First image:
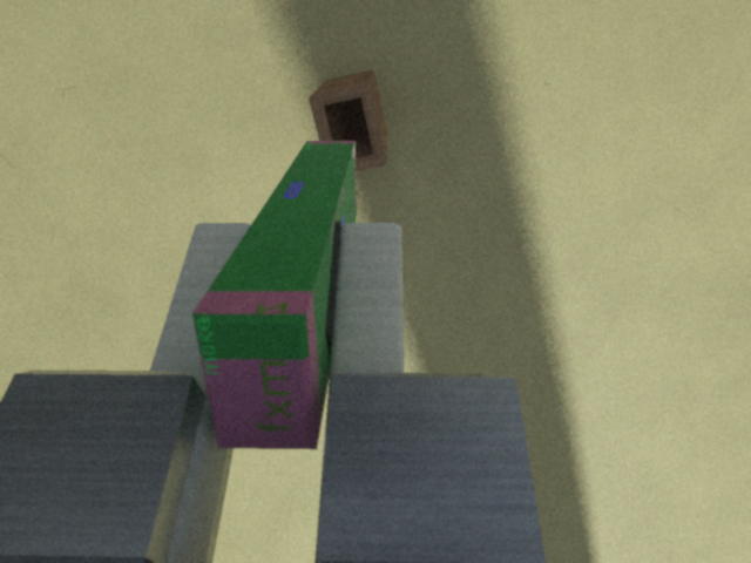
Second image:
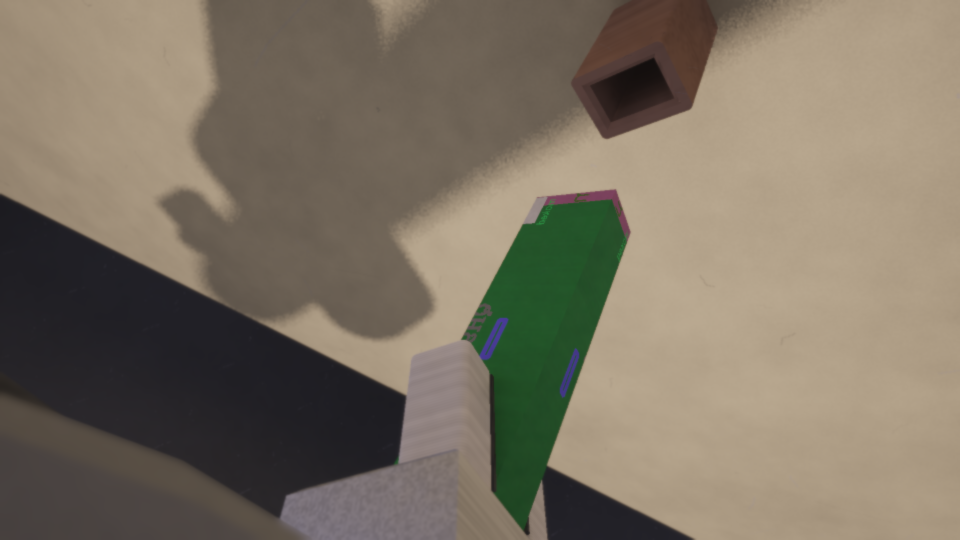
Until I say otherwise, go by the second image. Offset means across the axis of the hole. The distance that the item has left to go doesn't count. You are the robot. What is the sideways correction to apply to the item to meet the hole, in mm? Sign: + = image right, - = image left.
-1.5 mm

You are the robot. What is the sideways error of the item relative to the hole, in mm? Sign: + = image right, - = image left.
+1.5 mm

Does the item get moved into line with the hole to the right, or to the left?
left

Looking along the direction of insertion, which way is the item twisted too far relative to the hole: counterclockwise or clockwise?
clockwise

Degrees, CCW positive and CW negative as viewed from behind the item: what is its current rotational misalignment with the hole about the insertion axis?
-12°
